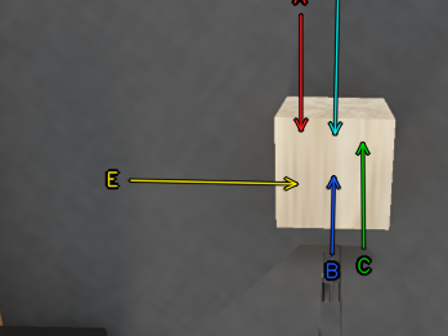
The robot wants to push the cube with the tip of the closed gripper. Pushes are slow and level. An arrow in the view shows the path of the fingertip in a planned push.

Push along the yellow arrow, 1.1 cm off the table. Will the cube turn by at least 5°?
Yes.
